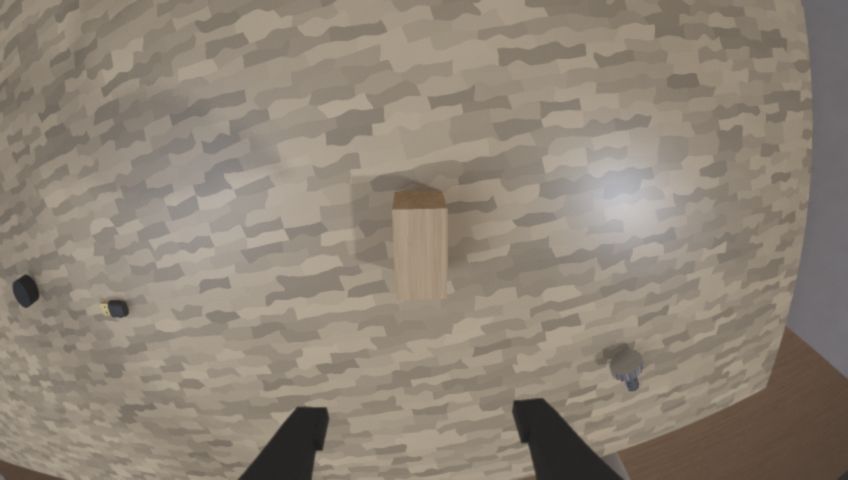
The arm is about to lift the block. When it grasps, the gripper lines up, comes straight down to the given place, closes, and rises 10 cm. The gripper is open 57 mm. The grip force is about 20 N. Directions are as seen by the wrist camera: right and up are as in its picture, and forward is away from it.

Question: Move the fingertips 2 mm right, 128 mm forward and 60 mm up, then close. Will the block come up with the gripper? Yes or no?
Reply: Yes

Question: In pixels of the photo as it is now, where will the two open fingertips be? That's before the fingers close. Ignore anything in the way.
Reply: (378, 228) and (472, 225)

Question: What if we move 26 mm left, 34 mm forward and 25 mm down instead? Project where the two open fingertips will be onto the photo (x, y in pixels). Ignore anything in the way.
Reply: (289, 428) and (427, 429)

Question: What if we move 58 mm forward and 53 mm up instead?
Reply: (355, 240) and (487, 236)

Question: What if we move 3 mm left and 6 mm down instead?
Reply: (321, 428) and (502, 422)

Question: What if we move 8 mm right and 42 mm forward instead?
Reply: (369, 371) and (509, 365)
